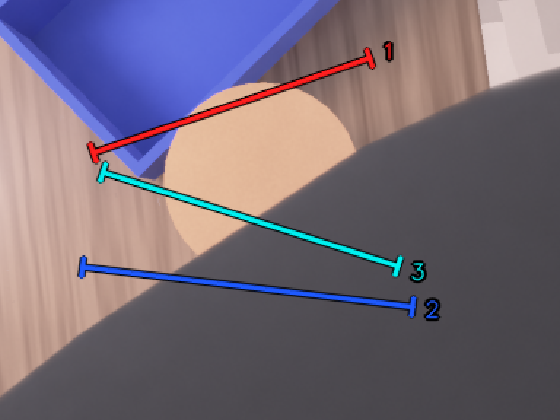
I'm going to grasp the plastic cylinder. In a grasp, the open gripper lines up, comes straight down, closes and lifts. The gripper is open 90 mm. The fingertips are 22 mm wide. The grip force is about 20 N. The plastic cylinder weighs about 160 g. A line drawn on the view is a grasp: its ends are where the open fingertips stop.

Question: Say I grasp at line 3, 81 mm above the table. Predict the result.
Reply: It's held firmly, and lifts cleanly.
